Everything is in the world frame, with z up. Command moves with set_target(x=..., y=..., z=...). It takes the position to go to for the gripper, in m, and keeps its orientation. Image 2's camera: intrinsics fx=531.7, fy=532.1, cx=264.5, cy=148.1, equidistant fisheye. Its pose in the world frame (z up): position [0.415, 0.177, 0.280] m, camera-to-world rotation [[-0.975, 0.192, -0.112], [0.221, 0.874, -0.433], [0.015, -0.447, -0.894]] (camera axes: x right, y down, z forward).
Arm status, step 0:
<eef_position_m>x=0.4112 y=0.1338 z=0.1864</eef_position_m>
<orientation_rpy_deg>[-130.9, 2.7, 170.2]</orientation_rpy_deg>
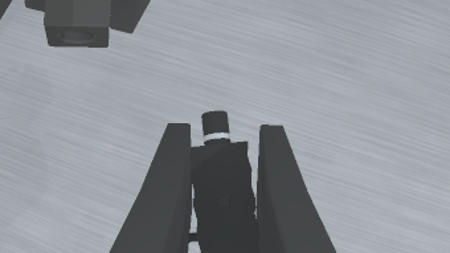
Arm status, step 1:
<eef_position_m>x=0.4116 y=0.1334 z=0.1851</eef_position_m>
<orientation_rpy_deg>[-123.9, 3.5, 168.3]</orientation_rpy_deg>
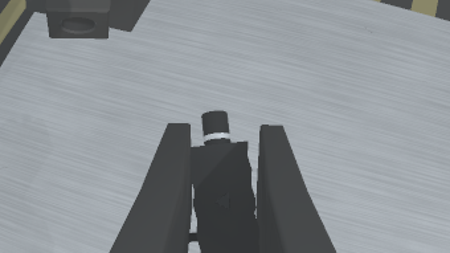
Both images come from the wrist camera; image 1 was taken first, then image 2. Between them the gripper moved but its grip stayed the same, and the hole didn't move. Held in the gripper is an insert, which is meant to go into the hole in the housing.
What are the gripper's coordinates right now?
x=0.4116 y=0.1334 z=0.1851
